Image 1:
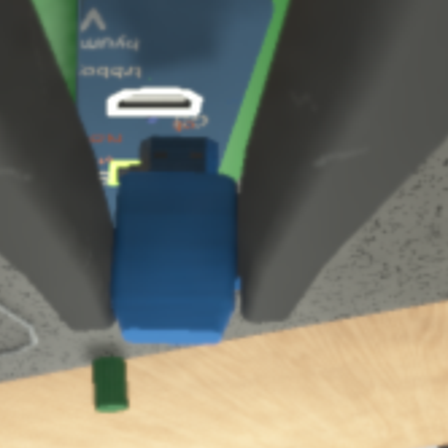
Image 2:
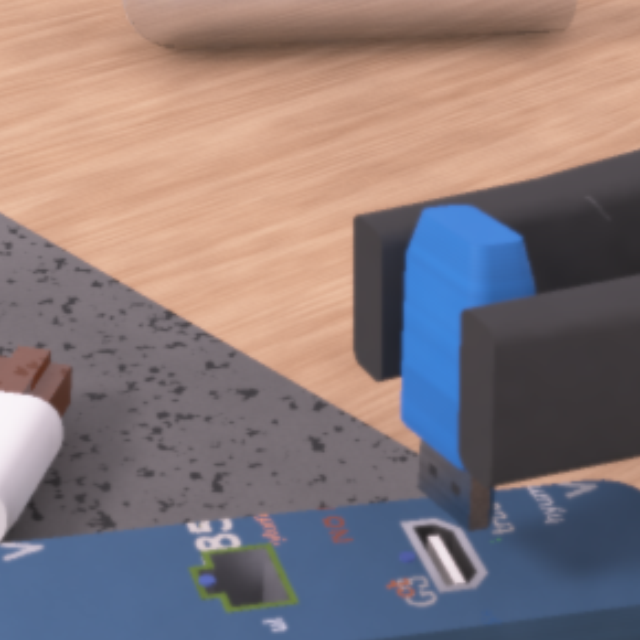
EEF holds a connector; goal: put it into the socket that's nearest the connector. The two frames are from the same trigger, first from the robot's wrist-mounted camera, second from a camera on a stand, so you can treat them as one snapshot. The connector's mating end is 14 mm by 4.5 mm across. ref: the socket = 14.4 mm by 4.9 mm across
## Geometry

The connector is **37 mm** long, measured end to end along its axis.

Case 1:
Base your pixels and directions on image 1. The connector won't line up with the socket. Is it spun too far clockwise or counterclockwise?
It's spun 8° too far counterclockwise.
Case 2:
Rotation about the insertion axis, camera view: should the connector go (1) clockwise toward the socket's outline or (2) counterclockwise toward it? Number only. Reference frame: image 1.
1
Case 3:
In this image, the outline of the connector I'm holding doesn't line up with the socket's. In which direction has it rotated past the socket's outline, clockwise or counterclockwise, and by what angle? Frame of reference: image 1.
Counterclockwise, 8°.
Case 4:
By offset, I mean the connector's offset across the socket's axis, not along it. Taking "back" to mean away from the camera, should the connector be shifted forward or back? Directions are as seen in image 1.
forward
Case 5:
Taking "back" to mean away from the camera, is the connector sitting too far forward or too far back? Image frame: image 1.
too far back
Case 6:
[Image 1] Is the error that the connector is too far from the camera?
Yes
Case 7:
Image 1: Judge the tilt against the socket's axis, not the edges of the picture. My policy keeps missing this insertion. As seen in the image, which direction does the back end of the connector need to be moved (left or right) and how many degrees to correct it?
Right, 7 degrees
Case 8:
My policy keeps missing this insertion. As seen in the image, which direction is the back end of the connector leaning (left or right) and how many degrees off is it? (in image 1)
Left, 7 degrees
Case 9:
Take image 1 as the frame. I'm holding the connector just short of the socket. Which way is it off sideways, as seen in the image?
Right.
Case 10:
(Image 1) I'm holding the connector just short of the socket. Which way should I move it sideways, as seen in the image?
Left.
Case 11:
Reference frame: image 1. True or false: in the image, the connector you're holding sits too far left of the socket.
False
